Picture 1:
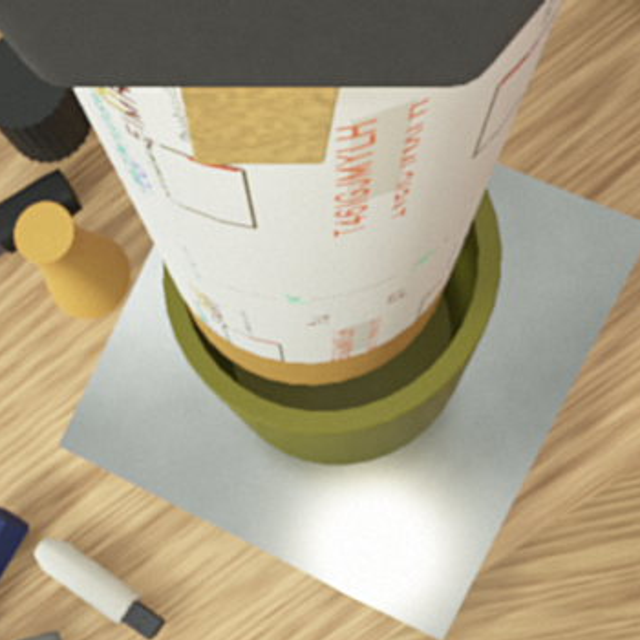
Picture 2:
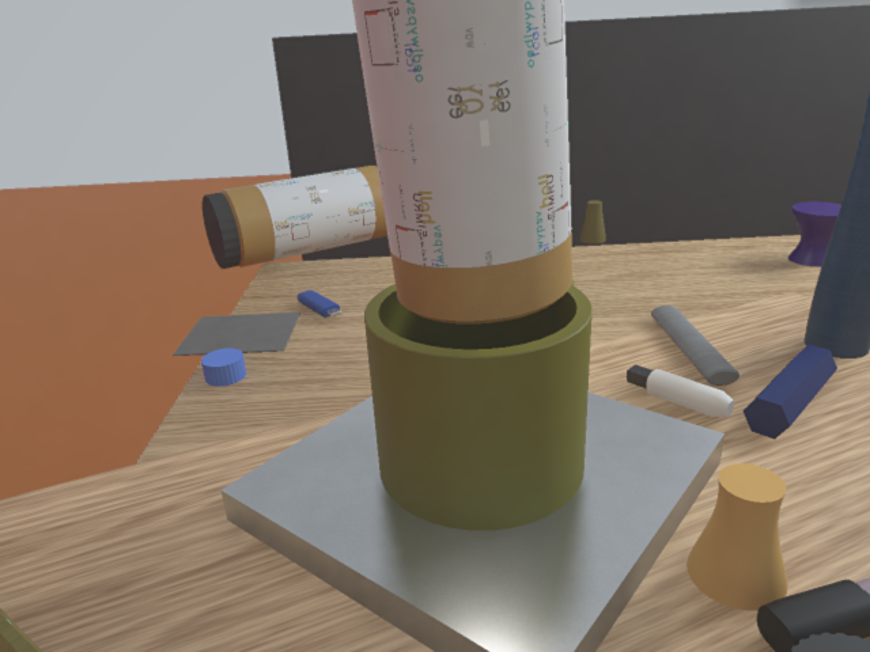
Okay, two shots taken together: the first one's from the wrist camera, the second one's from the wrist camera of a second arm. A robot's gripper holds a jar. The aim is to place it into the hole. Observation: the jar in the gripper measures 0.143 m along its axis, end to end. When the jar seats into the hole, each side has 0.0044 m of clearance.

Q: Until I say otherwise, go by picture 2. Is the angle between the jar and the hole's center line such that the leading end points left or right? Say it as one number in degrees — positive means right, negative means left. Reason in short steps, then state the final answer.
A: Leading end at (484, 288)
50 mm back along its center line: (470, 142)
If it were straight, that would be at (480, 141)
The difference has a component of 10.3 px left
At about 3.17 px/mm, that's 10.3 / 3.17 = 3.2 mm
Its top leans asin(3.2 / 50) = 4° that way, so its leading end points right
Answer: 4
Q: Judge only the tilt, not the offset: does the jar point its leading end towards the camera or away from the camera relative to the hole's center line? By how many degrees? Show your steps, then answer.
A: If it were straight, the jar would be seen about 68° from end-on
It's seen about 67° from end-on
Its top leans 68 - 67 = 1° towards the camera, so its leading end points away from the camera
Answer: 1° away
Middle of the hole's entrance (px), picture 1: (326, 264)
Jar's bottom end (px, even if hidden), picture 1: (312, 254)
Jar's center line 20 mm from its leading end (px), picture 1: (310, 212)
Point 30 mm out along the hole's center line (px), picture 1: (316, 206)
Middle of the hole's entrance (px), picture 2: (476, 305)
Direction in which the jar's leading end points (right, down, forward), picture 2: [0.12, 0.90, 0.43]
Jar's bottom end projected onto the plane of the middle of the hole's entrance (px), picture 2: (484, 305)
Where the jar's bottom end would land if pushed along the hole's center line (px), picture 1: (314, 265)
